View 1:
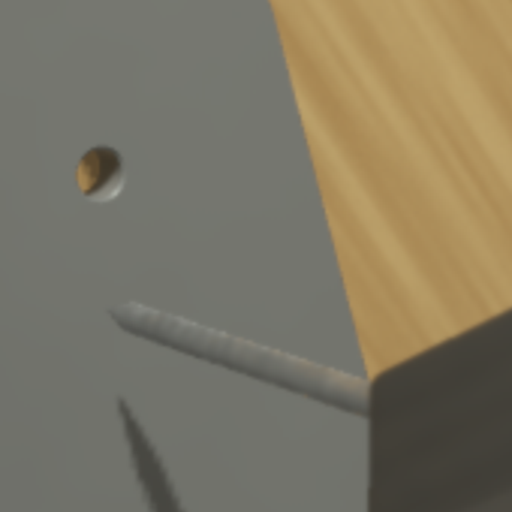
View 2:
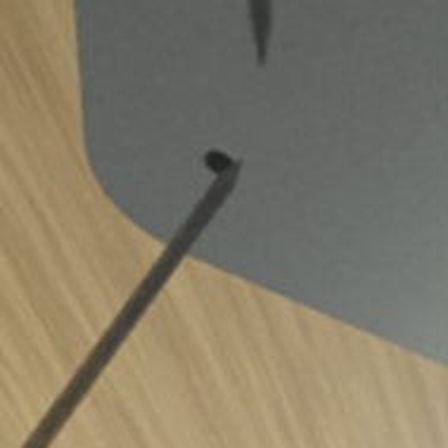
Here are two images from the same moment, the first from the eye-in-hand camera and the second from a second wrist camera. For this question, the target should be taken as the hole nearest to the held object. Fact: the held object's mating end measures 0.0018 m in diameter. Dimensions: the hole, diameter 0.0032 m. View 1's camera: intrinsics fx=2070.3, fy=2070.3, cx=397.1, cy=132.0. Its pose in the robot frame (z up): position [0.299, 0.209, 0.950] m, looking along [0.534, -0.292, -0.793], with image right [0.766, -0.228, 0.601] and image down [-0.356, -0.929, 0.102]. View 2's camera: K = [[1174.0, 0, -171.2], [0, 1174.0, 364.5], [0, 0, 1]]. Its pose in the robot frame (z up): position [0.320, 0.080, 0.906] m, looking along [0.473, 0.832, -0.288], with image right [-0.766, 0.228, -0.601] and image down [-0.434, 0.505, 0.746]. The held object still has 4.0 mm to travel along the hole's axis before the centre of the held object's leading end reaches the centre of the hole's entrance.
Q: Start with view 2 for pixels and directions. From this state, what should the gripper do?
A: Shift the held object 0.15 cm to the left and 0.78 cm away from the viewer. Then slide it straight in.
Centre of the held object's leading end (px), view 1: x=109, y=310
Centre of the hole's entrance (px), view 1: x=101, y=174
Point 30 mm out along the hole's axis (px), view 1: x=385, y=243
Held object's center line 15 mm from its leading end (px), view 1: x=241, y=356
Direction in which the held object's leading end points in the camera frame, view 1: [-0.60, -0.10, 0.79]
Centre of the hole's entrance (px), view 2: x=219, y=163
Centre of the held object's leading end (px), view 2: x=241, y=160
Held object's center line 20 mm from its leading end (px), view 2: x=121, y=326
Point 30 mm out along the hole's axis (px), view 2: x=48, y=398
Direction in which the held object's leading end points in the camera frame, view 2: [0.60, -0.75, 0.29]
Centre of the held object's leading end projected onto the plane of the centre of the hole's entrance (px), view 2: x=263, y=129
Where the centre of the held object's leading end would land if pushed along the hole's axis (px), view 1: x=77, y=299
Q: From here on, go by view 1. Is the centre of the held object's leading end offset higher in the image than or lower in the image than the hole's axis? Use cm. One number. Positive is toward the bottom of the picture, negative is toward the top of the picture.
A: +0.79
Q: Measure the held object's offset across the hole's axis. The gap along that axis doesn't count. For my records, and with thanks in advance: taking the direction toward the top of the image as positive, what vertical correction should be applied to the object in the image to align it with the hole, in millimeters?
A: +7.9 mm
